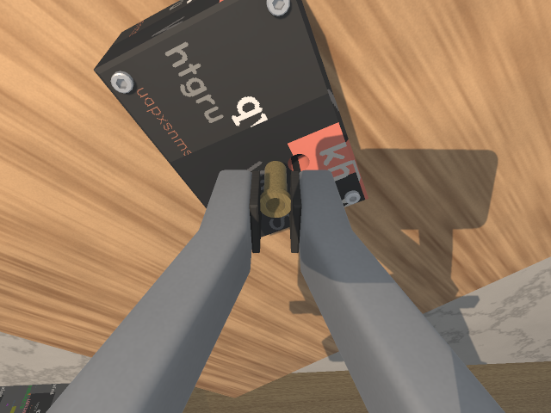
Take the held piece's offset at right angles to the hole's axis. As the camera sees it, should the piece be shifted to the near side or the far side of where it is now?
the far side
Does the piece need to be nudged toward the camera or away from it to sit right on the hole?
Away from it
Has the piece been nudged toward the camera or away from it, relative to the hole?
Toward it
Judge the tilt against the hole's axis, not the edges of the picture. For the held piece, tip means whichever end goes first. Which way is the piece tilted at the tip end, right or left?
Right
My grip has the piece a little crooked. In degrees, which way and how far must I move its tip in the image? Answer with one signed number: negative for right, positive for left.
4.4°
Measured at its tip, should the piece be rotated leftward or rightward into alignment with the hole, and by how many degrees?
Leftward, 4.4°
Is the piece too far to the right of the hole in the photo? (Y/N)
N
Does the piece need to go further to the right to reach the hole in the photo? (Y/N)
Y
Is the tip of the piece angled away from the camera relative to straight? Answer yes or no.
yes
